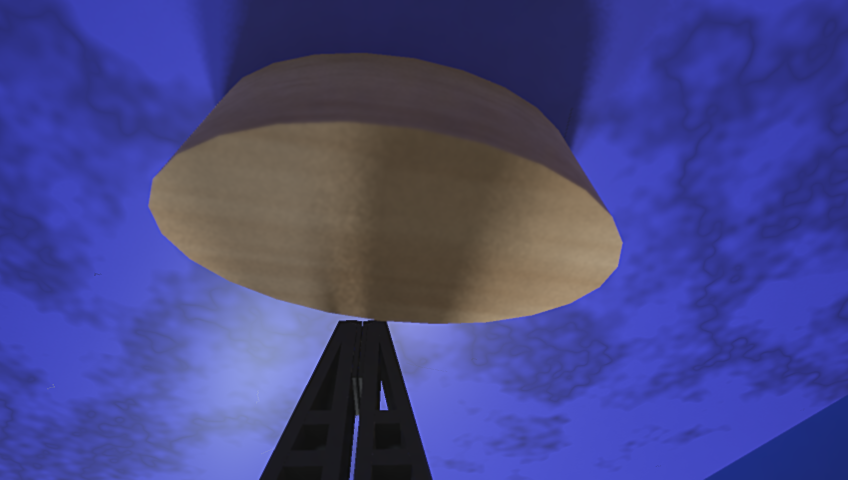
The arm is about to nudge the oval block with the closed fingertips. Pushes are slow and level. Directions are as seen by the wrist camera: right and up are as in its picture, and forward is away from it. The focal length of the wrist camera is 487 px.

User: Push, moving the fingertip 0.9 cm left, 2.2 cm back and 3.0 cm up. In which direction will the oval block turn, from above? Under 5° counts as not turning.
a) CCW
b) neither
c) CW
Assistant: c

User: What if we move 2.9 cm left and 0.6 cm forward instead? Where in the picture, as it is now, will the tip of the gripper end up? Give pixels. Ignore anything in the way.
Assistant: (252, 335)
